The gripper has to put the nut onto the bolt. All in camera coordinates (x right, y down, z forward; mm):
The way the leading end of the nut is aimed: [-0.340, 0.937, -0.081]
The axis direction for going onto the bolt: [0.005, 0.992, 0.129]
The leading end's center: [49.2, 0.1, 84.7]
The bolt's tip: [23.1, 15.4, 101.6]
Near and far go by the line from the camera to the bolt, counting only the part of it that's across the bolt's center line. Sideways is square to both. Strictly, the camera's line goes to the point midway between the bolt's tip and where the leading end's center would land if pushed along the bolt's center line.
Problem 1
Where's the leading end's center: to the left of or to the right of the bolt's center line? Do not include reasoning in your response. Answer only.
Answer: Right
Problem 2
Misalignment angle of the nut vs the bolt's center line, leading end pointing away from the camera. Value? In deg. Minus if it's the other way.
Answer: -19
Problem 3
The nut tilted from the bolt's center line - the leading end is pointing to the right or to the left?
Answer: Left
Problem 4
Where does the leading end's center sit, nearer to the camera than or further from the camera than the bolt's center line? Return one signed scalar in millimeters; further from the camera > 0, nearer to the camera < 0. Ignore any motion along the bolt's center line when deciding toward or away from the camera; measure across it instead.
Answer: -4.1
